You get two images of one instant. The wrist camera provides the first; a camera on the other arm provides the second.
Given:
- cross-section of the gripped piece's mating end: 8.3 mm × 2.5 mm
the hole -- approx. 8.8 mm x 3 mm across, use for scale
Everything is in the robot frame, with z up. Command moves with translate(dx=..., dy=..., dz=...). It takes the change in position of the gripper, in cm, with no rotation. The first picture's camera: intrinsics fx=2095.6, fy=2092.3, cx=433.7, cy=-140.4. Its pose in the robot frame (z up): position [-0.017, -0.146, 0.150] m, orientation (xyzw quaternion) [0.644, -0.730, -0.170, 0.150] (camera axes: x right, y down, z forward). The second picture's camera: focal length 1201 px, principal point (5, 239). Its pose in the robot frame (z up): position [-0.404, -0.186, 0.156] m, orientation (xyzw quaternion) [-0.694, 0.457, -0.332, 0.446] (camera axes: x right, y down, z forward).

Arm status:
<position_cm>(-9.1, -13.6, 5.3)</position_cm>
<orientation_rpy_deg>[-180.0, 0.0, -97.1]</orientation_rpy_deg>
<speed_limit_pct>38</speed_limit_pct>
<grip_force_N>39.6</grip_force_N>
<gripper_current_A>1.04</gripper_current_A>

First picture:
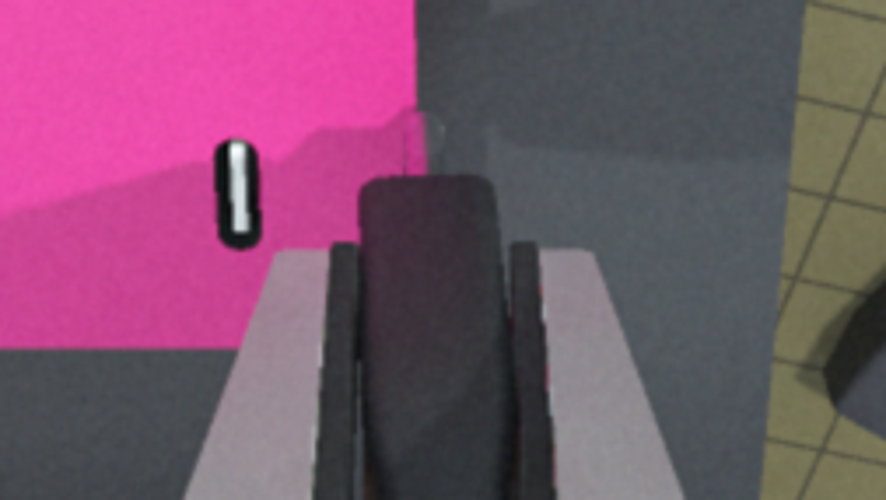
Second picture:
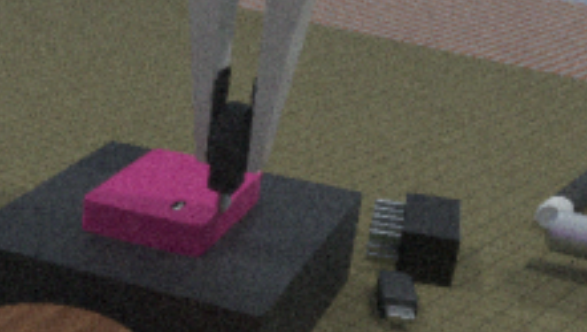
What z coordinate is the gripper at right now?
5.3
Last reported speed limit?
38%
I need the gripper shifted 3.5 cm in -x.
translate(dx=-3.5, dy=0.0, dz=0.0)
